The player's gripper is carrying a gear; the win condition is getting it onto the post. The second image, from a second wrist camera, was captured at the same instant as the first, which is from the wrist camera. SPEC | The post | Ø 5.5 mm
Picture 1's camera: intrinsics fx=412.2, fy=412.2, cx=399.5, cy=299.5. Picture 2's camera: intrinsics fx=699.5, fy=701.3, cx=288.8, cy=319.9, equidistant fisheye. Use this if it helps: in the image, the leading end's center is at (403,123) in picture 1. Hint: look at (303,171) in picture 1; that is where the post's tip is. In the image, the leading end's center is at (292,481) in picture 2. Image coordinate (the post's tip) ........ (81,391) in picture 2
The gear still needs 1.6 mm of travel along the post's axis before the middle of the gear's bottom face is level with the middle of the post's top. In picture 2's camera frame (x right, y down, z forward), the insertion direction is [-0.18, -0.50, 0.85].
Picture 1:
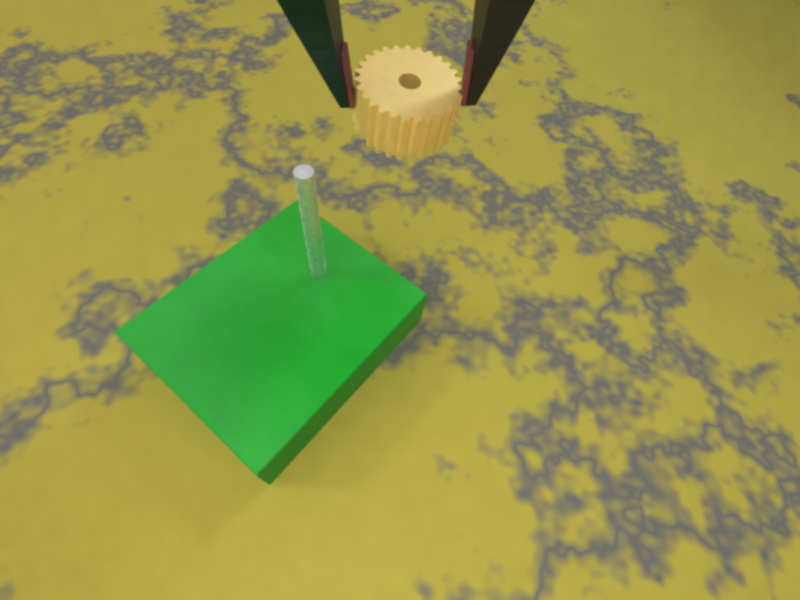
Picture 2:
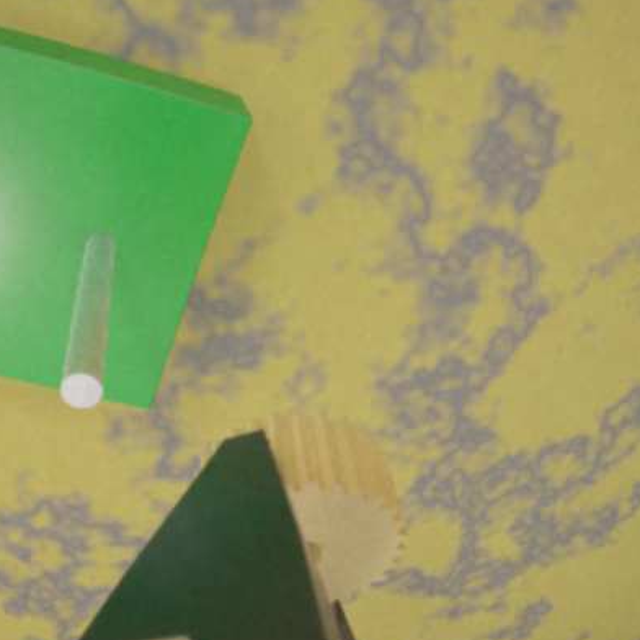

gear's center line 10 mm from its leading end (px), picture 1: (407,93)
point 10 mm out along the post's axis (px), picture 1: (299,139)
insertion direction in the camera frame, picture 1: [-0.09, 0.51, 0.86]
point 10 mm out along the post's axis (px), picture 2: (76,439)
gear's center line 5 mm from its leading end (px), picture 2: (295,507)
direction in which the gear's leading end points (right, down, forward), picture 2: [-0.10, -0.56, 0.82]
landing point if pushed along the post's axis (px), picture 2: (290,474)
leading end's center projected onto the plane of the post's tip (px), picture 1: (402,127)

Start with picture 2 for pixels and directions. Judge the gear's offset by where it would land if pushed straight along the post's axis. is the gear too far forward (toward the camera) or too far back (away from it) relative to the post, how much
too far back, 19 mm

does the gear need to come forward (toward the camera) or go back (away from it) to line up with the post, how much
forward, 19 mm

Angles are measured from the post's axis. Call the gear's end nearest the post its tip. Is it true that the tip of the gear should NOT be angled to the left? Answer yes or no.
no

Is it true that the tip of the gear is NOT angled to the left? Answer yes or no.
yes

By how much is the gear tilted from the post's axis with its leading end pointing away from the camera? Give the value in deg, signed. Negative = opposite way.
-4

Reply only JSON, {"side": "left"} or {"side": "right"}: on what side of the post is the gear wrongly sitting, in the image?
{"side": "right"}
